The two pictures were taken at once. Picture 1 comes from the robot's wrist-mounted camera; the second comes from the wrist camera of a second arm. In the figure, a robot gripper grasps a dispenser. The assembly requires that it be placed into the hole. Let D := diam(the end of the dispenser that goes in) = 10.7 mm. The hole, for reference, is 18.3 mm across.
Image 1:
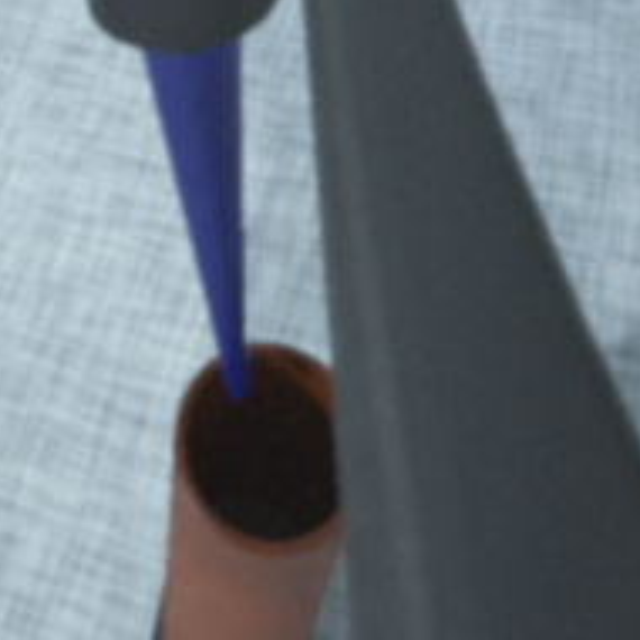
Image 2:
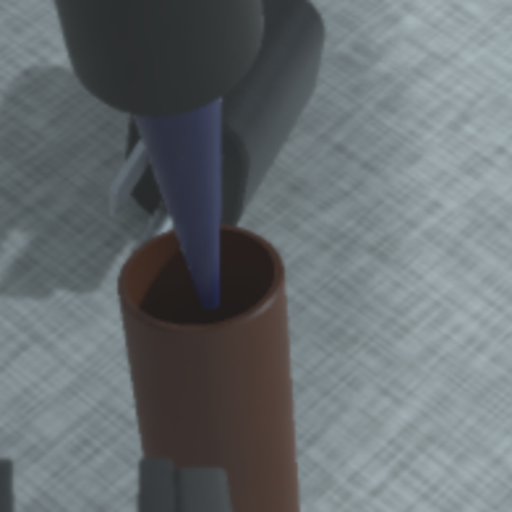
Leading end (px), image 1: [237, 390]
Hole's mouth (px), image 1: [270, 442]
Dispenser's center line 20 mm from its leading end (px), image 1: [219, 254]
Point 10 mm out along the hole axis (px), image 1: [276, 409]
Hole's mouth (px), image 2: [200, 275]
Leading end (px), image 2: [210, 302]
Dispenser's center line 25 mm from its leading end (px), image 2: [191, 193]
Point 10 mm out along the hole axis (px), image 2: [193, 210]
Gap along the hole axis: 1 mm
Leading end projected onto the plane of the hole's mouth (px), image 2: [210, 305]
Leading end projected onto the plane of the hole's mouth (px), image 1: [237, 392]
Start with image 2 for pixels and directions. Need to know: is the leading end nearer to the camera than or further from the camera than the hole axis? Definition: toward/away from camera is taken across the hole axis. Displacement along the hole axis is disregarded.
Nearer
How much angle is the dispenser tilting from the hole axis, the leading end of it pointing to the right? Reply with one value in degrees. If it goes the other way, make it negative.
2
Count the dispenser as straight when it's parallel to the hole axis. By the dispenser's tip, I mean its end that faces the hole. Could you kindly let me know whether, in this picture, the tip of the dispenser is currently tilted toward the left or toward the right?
The tip is tilted toward the right.
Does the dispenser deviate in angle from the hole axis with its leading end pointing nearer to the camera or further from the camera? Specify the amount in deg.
21° further
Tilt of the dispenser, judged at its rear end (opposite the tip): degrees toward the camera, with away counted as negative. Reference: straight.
21°
